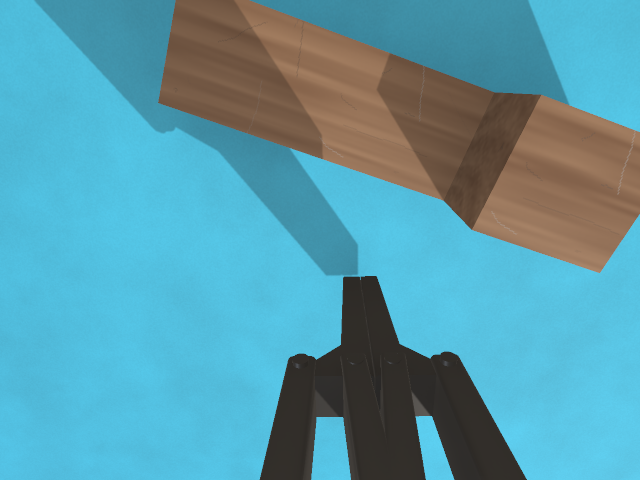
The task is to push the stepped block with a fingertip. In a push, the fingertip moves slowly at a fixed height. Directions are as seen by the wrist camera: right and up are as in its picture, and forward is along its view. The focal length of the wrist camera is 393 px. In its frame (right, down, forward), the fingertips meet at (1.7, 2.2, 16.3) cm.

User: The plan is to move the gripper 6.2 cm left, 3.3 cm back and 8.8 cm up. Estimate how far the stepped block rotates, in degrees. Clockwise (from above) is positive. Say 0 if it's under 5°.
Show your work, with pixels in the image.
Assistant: The push goes from (360, 291) to (180, 38).
In the image, it goes mostly up.
The center of mass is at (433, 137). Projected to the push's height, it's at (428, 134).
The push's line passes left of the center of mass.
Pushing up, left of the center of mass, turns it clockwise.
Answer: 15

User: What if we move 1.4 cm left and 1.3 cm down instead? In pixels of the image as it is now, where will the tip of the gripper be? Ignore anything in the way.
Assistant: (325, 322)
